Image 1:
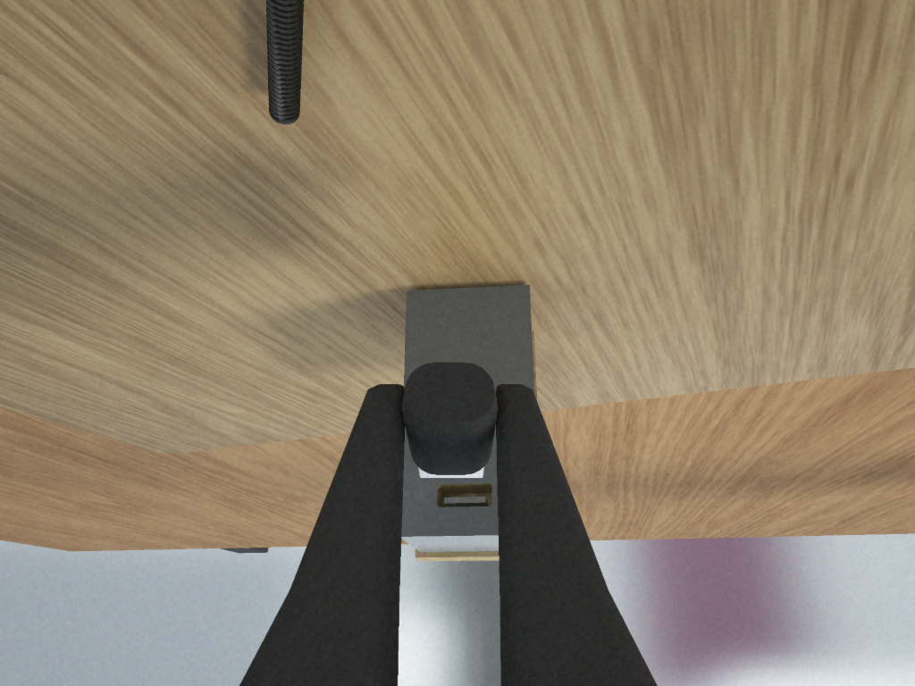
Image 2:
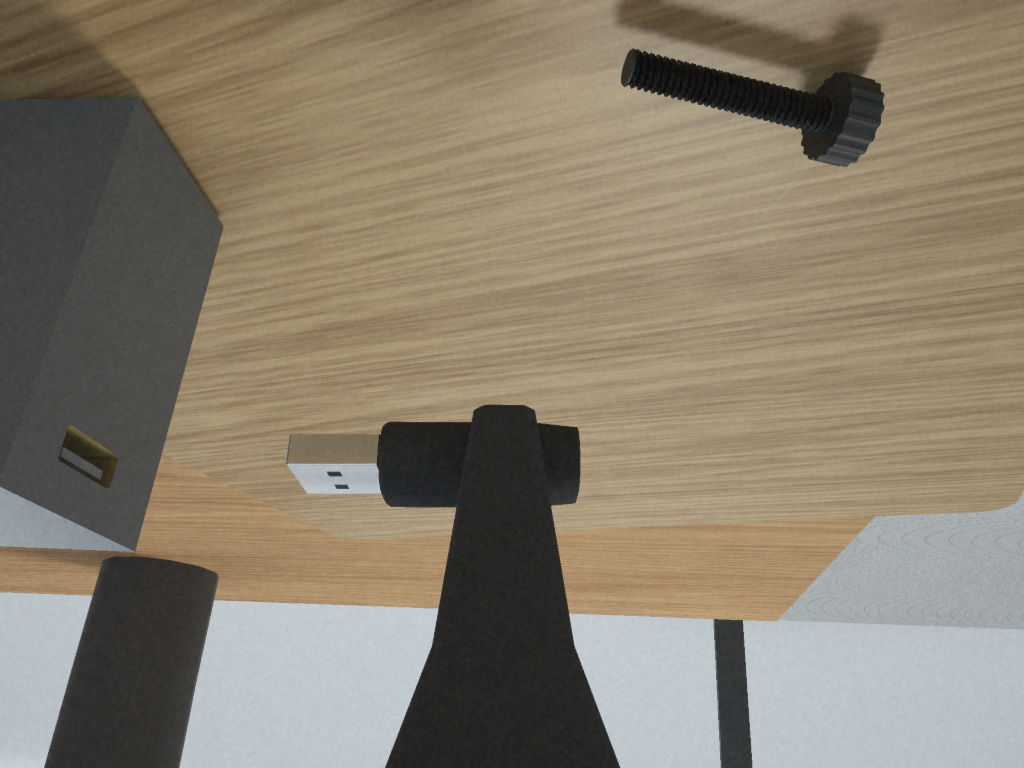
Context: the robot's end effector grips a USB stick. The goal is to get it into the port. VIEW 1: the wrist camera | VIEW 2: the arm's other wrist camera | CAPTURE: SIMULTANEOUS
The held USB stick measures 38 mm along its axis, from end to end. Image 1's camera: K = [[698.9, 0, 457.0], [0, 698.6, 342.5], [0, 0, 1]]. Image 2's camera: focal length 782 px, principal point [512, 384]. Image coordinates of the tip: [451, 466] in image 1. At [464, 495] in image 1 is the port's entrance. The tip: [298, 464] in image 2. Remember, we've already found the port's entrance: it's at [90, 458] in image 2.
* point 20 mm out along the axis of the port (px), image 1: [456, 477]
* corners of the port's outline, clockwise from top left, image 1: [437, 484], [491, 483], [492, 506], [437, 507]
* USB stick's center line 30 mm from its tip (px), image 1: [450, 411]
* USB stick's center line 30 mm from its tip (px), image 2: [516, 465]
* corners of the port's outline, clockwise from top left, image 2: [69, 423], [119, 457], [109, 490], [57, 459]
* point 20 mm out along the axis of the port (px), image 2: [226, 462]
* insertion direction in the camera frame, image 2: [-0.99, -0.02, 0.10]
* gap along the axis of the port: 30 mm
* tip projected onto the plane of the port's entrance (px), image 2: [90, 458]
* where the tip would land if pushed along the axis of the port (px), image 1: [464, 495]
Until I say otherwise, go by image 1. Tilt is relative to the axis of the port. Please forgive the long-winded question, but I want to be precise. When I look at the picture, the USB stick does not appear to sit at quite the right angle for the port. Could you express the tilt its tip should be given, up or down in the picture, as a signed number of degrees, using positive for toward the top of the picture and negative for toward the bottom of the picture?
+3°
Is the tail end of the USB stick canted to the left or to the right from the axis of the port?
right
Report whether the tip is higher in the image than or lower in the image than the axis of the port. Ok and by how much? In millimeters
0 mm
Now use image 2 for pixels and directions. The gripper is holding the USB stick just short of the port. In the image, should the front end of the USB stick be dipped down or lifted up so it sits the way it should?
up
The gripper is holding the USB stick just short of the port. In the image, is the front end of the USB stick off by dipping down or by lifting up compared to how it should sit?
down
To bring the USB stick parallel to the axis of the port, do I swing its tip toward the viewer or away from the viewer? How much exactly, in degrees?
away, 6 degrees
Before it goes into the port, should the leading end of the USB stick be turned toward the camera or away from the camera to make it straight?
away
